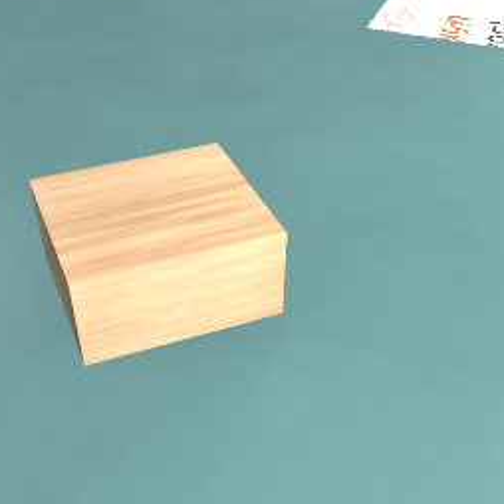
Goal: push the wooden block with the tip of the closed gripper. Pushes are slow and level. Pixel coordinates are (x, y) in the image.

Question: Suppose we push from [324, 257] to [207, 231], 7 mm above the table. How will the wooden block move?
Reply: It slides, and turns counterclockwise by about 25° (seen from above).
